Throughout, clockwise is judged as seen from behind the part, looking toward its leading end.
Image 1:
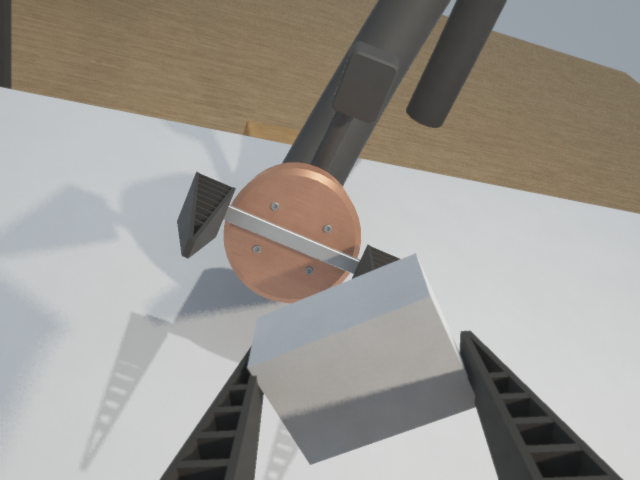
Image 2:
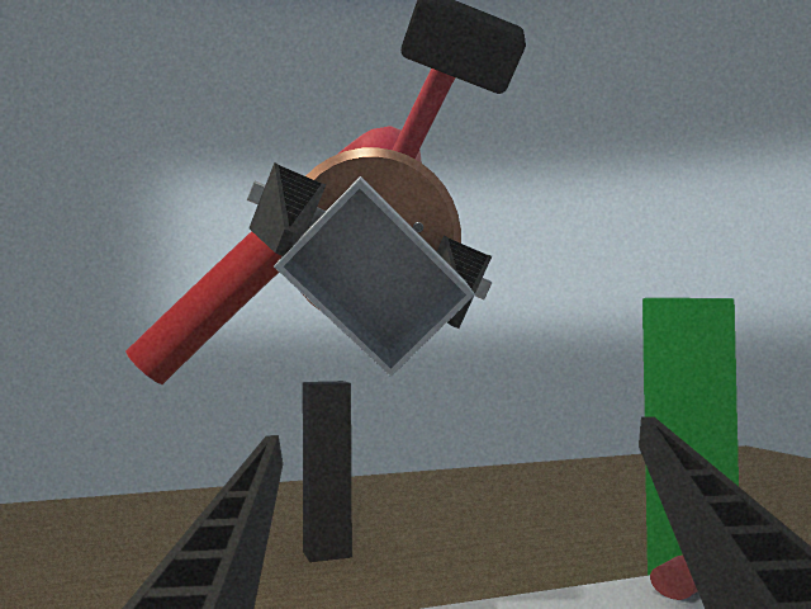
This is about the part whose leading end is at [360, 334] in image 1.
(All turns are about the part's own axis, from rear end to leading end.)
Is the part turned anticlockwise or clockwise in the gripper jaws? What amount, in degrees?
22 deg anticlockwise
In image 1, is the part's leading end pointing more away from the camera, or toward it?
away
